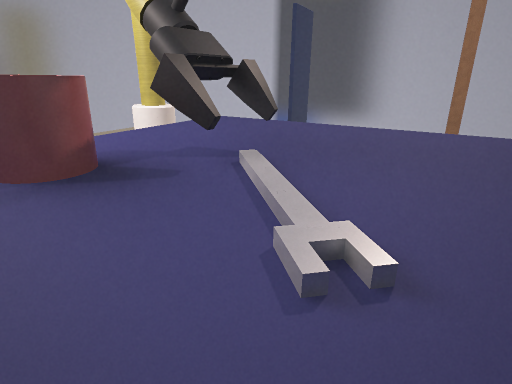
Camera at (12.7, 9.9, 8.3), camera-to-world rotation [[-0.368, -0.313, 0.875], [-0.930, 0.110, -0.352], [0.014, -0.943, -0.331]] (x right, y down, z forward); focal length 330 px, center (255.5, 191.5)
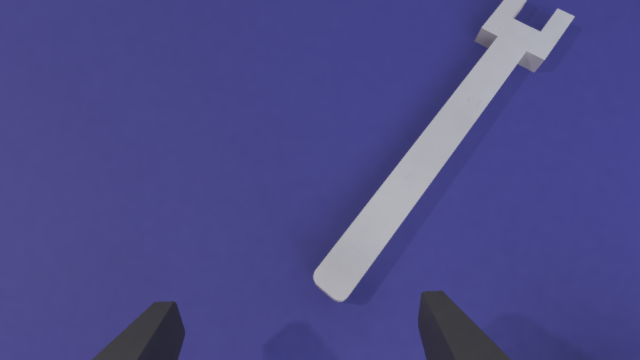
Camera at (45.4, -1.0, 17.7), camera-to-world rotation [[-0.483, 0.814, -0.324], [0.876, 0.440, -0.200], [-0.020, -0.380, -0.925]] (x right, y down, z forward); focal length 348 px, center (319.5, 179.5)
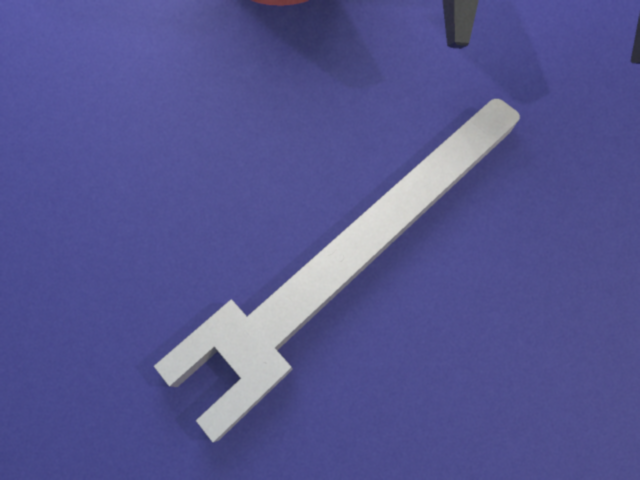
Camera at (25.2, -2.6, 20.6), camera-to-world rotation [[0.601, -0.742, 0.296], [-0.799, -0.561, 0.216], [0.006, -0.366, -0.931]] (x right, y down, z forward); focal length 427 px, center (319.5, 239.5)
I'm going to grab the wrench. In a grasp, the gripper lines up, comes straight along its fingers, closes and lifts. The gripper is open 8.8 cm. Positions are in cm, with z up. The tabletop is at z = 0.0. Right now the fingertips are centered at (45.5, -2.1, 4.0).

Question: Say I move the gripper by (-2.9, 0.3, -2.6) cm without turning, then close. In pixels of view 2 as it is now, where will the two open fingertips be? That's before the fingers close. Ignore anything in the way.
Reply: (246, 262) and (436, 254)

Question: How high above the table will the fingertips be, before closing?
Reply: 1.4 cm

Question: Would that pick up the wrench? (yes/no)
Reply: no
